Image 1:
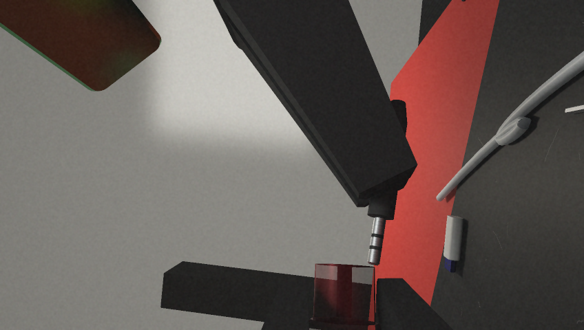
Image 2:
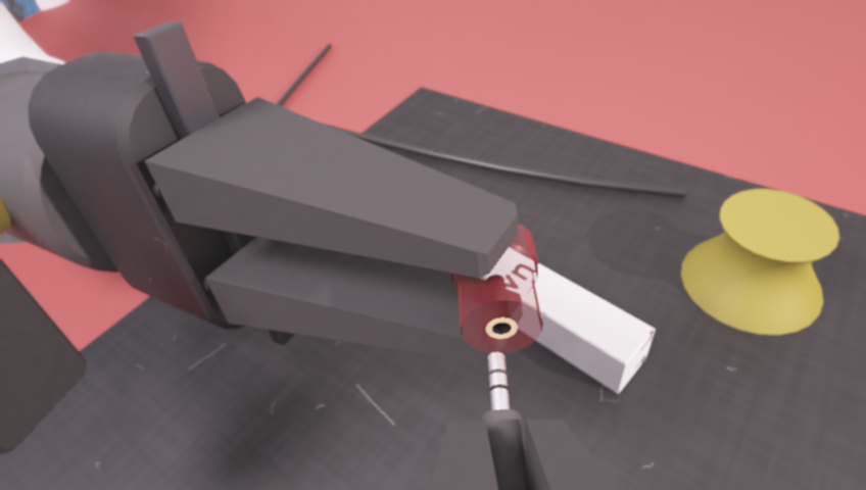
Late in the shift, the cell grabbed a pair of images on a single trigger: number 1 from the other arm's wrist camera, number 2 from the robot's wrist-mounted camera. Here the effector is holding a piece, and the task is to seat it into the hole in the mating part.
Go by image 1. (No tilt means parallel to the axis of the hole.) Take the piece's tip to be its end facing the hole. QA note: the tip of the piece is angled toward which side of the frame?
Left

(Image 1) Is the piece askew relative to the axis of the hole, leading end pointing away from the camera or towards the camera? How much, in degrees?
away, 0.2°
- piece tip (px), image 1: (373, 264)
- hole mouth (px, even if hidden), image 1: (344, 265)
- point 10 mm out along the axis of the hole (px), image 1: (345, 231)
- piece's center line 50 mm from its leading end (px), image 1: (397, 107)
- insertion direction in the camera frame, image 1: [-0.06, 0.96, -0.29]
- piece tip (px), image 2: (496, 354)
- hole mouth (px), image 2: (501, 328)
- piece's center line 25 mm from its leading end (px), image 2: (505, 472)
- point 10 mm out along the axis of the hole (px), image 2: (506, 367)
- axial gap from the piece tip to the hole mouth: 0.7 mm
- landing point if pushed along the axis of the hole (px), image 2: (495, 352)
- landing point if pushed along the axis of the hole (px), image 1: (373, 267)

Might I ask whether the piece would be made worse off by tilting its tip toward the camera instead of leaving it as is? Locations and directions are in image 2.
Yes

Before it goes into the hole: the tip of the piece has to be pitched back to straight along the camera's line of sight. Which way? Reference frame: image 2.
Away from the lens

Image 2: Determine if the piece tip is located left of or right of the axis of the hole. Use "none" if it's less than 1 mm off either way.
left
